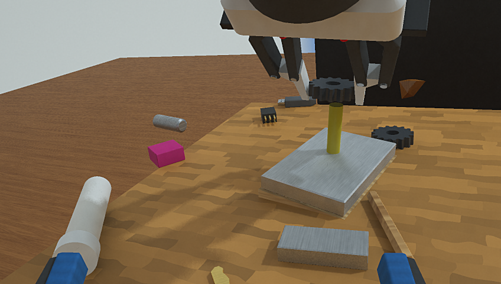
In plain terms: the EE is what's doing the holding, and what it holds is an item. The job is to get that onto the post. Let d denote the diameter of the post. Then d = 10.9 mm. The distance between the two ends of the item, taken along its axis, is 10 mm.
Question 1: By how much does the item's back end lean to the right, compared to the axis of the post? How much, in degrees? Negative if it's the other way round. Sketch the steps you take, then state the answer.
Leading end at [332, 95]
10 mm back along its center line: [333, 82]
If it were straight, that would be at [332, 82]
The difference has a component of 0.2 px to the right
At about 1.33 px/mm, that's 0.2 / 1.33 = 0.2 mm
Its back end leans asin(0.2 / 10) = 1° that way, so its leading end points to the left
Answer: 1
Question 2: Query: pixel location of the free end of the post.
[336, 104]
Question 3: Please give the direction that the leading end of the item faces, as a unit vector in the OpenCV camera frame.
[0.01, 0.92, 0.39]
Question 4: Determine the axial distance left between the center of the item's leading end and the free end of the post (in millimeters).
7.0
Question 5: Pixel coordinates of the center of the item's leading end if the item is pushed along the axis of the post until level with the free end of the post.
[331, 103]
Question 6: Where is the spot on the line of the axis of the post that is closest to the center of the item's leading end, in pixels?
[336, 96]
